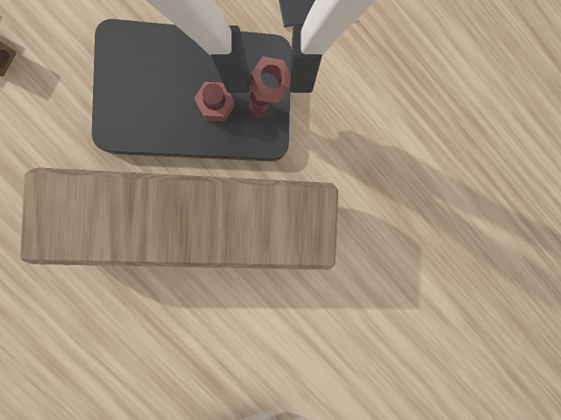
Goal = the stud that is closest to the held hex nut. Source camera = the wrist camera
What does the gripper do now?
Swing the held hex nut's tail end 10 degrees left and 2 degrees towards the camera, pivoting on its lower end. Shift the held hex nut 2.4 mm left and 5.5 mm towards the camera. Then guide it straight on.
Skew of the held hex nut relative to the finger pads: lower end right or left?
left
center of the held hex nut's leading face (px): [267, 84]
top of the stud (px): [260, 97]
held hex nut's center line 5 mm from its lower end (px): [270, 80]
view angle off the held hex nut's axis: 27 degrees
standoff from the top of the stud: 2.3 mm
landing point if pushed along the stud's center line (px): [267, 86]
